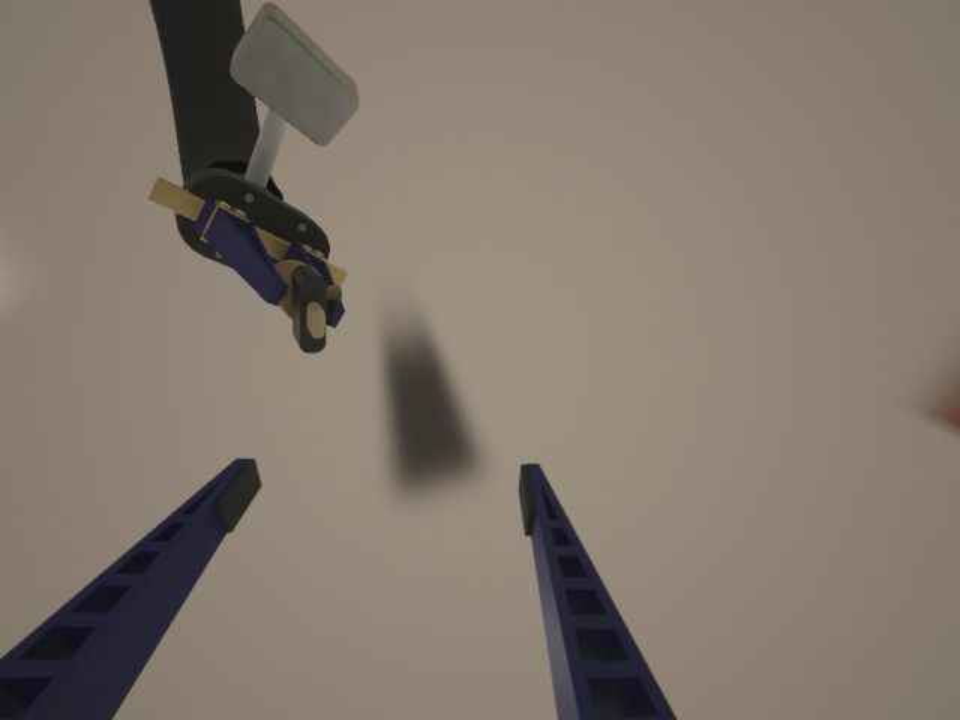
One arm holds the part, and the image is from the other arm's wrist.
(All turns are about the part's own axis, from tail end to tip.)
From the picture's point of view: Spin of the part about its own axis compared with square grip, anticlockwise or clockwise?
Anticlockwise

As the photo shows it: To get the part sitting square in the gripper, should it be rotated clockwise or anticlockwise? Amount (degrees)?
Clockwise, 27.6°

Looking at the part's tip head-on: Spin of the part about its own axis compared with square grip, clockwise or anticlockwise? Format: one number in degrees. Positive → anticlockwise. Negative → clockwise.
27.6

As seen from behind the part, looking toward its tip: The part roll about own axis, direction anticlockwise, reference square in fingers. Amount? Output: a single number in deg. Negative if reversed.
-27.6
